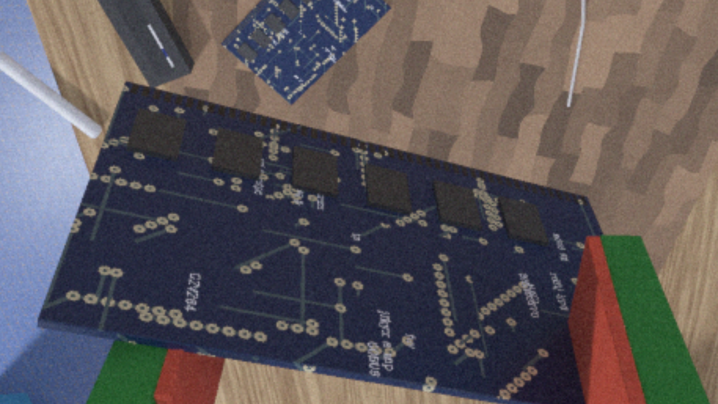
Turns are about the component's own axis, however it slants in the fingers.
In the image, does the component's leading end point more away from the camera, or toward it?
Away

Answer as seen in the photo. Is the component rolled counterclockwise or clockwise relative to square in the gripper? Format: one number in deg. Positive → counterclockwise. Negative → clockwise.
-19
